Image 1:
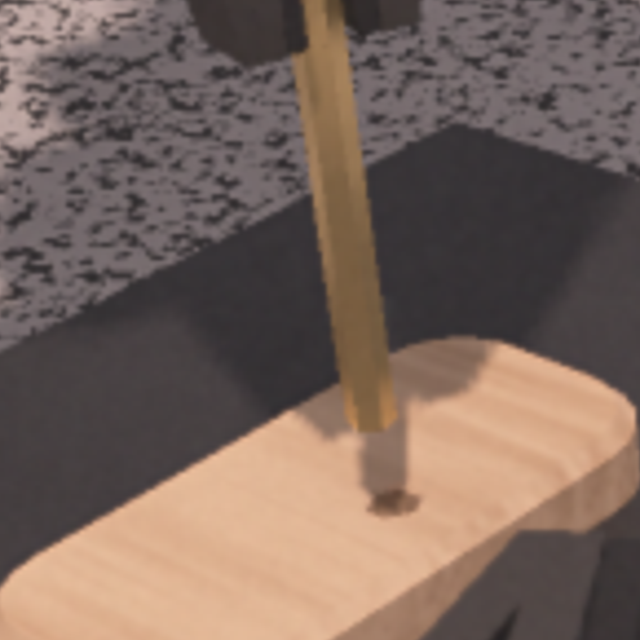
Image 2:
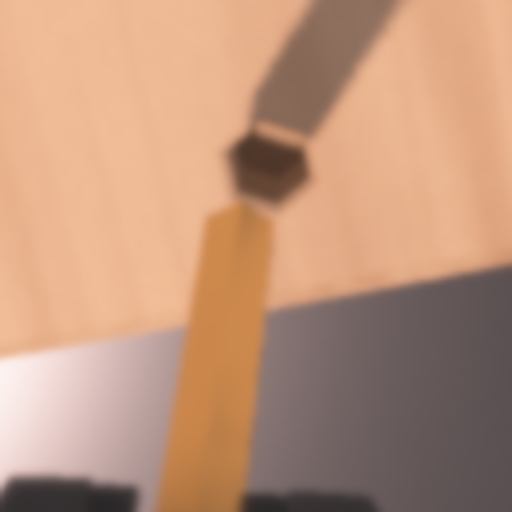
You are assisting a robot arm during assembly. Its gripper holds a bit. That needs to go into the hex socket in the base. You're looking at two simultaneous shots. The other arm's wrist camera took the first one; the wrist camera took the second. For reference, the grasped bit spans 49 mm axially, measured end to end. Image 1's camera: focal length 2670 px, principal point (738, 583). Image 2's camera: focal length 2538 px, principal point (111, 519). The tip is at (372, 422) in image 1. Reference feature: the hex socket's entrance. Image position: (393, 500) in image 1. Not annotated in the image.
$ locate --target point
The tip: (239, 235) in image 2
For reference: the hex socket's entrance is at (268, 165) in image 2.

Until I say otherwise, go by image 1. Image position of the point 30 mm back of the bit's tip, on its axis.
(328, 113)
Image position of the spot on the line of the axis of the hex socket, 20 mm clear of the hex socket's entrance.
(361, 303)
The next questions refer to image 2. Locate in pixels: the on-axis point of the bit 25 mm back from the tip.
(208, 453)
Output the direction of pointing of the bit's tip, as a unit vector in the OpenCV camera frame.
[0.10, -0.51, 0.86]
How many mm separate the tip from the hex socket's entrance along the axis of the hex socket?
9 mm
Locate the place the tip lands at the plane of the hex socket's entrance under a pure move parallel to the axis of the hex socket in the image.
(246, 180)
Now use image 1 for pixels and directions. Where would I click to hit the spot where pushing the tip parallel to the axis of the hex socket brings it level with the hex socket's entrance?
(386, 510)
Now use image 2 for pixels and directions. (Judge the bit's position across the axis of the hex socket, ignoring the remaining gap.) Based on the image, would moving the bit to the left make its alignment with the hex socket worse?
Yes
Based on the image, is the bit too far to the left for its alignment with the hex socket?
Yes
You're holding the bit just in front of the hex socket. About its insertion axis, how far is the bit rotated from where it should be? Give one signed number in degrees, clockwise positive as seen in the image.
+16°
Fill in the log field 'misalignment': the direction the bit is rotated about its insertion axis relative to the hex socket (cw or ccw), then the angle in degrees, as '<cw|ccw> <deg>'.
cw 16
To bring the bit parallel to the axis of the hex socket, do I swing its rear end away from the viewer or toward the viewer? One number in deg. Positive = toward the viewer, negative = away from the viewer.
4
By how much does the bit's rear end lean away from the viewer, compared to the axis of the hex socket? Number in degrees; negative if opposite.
4
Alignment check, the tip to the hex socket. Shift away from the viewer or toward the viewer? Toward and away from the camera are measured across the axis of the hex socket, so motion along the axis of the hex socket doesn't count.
toward
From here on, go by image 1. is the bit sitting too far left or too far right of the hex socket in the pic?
too far left
